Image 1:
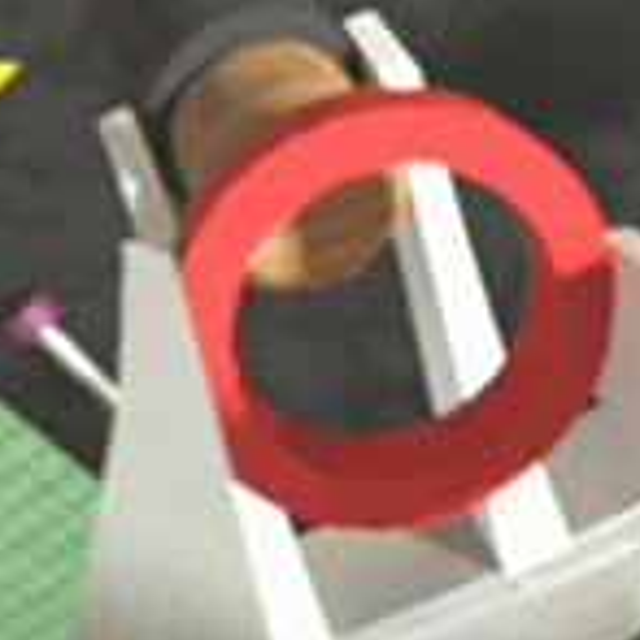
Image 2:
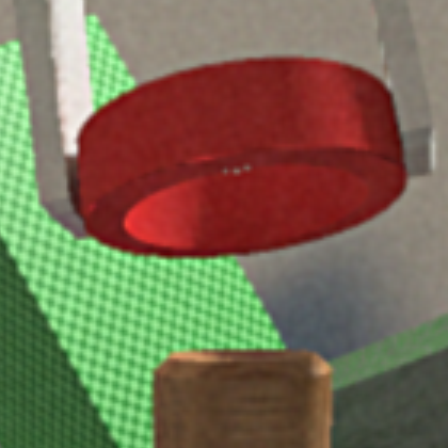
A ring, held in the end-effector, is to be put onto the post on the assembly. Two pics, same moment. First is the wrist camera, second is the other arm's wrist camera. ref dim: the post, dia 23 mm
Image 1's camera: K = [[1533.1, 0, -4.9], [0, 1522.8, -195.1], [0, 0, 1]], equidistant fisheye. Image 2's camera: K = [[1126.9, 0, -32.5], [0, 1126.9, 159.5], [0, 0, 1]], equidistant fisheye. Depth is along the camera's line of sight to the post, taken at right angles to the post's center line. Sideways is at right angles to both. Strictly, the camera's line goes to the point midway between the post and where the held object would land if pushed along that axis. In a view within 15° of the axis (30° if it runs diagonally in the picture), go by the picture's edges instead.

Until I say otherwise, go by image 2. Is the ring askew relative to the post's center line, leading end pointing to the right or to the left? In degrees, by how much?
right, 6.9°
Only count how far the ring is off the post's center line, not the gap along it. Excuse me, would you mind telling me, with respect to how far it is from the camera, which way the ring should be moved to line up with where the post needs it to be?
Nearer the camera
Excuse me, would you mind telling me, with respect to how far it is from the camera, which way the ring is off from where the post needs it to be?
Too far from the camera
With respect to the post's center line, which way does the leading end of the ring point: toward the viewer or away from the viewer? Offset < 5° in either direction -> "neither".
toward
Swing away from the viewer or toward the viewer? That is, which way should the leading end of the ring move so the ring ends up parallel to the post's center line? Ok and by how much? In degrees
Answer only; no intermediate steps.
away, 16.2°
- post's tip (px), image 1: (316, 212)
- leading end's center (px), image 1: (375, 291)
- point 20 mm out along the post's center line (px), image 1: (374, 310)
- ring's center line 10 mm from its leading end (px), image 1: (396, 324)
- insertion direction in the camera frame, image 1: [-0.11, -0.26, 0.96]
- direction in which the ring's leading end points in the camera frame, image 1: [0.05, 0.00, 1.00]
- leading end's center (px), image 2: (247, 211)
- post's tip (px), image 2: (242, 354)
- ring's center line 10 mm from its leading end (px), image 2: (236, 139)
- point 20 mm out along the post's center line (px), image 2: (241, 198)
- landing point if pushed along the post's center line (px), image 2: (247, 353)
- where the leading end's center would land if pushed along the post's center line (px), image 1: (321, 203)
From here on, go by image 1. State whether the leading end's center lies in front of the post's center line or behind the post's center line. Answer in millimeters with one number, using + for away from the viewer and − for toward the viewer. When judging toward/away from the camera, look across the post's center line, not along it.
-1
